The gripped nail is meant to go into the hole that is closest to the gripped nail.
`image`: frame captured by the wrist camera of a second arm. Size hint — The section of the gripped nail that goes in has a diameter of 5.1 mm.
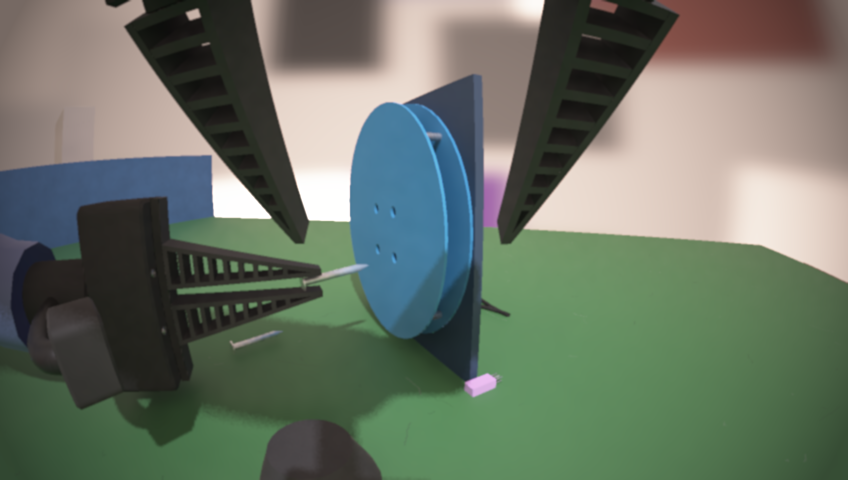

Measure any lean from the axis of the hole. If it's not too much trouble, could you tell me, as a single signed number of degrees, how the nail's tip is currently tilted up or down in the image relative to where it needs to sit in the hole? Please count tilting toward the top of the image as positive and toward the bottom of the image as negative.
+6°
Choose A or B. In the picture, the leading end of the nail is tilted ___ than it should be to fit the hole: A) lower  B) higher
B
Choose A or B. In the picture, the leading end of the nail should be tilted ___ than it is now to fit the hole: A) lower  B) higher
A
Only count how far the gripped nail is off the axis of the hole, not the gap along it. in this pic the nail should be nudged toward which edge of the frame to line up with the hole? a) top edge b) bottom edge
a
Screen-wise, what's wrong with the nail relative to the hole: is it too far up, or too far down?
It's too far down on the screen.
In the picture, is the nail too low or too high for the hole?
It's too low in the picture.
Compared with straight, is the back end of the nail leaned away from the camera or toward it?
Toward the camera
